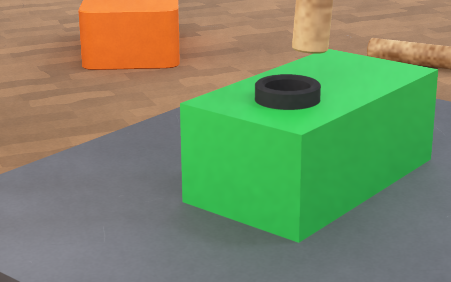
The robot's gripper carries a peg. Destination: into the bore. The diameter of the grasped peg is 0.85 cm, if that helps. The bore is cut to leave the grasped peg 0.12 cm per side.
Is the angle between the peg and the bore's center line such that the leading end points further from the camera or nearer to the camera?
Nearer

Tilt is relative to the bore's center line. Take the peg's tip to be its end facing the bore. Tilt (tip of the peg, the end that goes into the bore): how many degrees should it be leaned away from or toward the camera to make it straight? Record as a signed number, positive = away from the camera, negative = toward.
3.6°

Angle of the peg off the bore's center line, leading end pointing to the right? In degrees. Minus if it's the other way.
-3.8

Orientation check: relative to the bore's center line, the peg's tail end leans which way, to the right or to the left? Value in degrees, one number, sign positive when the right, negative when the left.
3.8

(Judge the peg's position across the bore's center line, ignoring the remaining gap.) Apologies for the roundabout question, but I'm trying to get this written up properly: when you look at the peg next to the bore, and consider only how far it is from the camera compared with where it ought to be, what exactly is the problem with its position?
It's too far from the camera

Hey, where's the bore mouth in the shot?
(287,83)

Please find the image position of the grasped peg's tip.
(309,50)

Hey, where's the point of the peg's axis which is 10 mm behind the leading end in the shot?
(313,7)

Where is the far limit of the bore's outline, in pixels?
(288,76)

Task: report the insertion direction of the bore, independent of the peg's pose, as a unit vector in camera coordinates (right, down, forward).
[0.01, 0.93, 0.36]

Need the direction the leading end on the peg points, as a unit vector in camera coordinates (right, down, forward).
[-0.06, 0.95, 0.30]

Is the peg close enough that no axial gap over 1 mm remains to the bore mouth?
No

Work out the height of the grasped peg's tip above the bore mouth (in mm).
7.4 mm

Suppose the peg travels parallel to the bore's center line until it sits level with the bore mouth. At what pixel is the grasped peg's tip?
(308,80)
